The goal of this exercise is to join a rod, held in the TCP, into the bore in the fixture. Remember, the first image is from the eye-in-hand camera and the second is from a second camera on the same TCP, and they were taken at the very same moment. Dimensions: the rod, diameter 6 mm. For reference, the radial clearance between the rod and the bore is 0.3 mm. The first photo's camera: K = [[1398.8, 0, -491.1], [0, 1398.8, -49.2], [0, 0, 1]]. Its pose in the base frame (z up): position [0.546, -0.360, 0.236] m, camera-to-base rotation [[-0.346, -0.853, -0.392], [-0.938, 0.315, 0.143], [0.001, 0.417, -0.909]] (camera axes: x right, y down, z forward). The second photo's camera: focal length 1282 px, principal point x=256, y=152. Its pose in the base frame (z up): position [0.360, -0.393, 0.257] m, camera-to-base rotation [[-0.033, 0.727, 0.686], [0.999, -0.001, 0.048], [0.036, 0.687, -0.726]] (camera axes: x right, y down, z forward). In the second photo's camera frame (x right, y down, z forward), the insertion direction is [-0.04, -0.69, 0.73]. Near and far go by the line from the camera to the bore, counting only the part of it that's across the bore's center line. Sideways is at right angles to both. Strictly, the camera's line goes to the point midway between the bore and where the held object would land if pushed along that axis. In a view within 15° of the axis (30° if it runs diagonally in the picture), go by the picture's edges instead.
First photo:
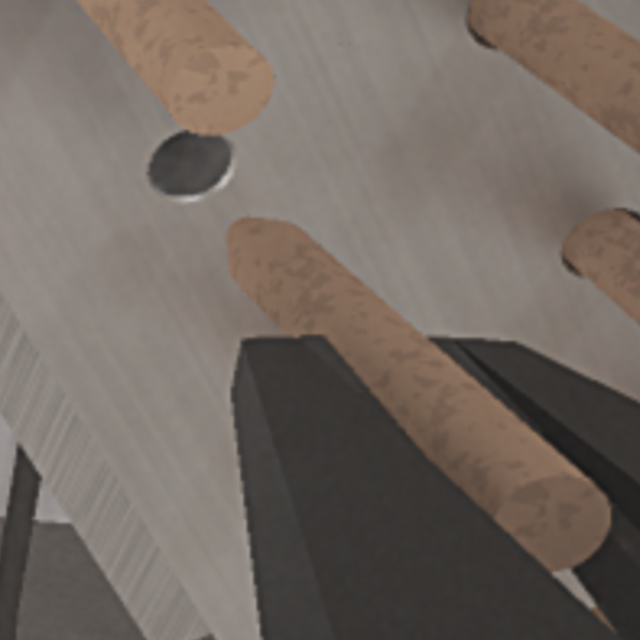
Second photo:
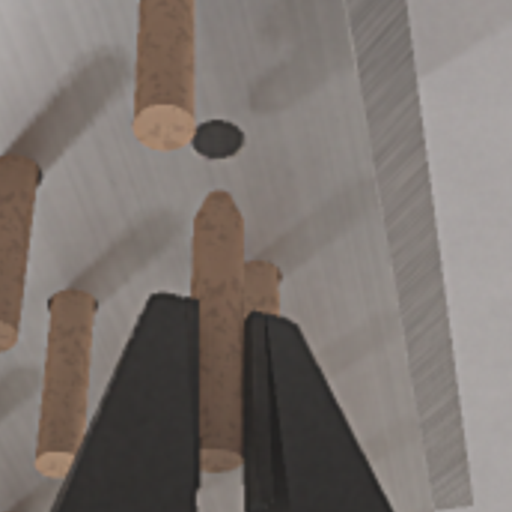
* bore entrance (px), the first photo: x=191, y=165
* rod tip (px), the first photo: x=246, y=235
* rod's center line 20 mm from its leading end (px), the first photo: x=404, y=385
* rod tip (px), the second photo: x=219, y=197
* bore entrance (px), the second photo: x=217, y=141
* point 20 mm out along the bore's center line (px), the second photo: x=219, y=263
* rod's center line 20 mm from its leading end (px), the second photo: x=216, y=348
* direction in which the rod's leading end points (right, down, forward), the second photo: [0.00, -0.80, 0.61]
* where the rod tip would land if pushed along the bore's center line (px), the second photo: x=218, y=142
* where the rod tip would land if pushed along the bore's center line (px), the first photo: x=189, y=164
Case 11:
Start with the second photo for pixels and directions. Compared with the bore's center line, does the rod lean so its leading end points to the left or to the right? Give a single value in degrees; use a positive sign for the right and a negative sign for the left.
2
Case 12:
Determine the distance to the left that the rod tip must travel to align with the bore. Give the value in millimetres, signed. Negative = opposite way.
0.1
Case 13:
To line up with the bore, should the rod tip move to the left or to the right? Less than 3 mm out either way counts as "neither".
neither
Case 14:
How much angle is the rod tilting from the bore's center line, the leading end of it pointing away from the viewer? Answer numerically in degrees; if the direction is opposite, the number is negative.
-9
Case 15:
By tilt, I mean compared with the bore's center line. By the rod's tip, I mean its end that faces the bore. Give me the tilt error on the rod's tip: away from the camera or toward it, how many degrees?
Toward the camera, 9°
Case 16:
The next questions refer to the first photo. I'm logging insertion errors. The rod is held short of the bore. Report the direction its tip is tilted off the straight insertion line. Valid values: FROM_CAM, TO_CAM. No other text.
FROM_CAM
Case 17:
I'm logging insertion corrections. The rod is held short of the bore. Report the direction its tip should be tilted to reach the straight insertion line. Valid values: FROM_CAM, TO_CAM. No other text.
TO_CAM
